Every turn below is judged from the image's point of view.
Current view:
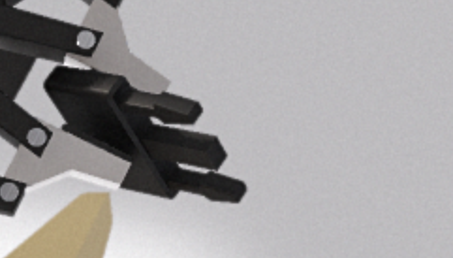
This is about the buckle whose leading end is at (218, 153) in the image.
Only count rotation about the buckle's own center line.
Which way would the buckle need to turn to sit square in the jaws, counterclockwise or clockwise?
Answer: Counterclockwise
